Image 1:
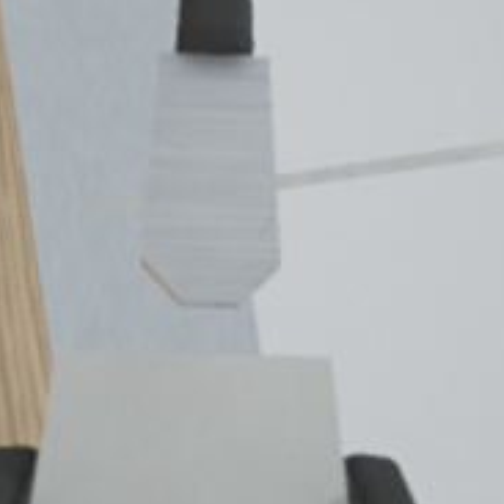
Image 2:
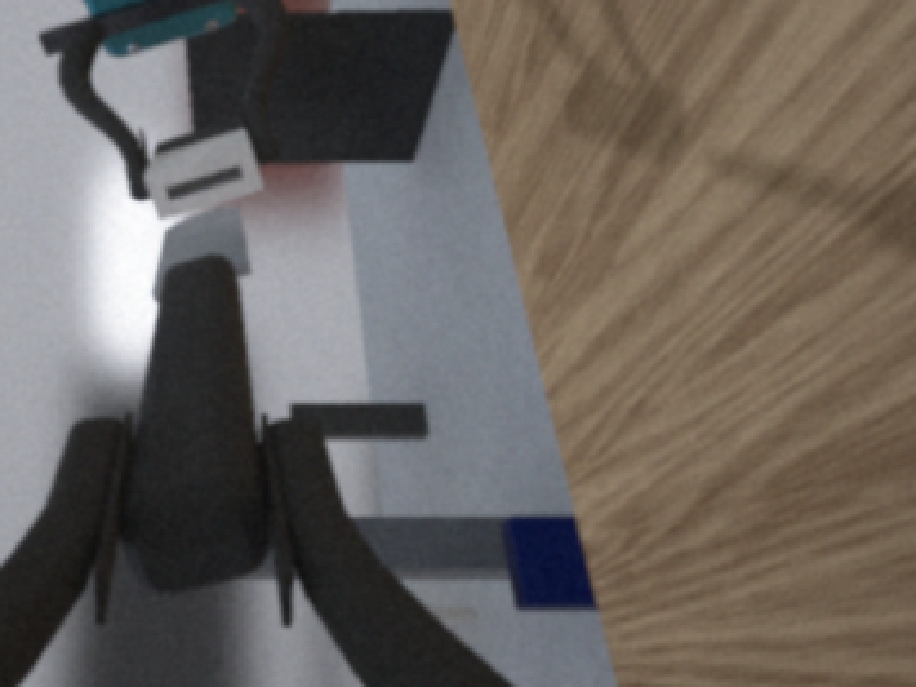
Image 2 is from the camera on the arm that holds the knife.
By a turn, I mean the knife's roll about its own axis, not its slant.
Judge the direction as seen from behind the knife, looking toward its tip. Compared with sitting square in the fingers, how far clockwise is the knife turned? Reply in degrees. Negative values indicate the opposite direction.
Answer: -18
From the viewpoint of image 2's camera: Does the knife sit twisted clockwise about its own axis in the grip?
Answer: no
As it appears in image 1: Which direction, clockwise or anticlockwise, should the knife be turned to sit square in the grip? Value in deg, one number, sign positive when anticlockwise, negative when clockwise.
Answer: 18
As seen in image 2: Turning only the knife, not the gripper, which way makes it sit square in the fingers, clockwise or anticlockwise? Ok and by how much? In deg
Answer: 18° clockwise
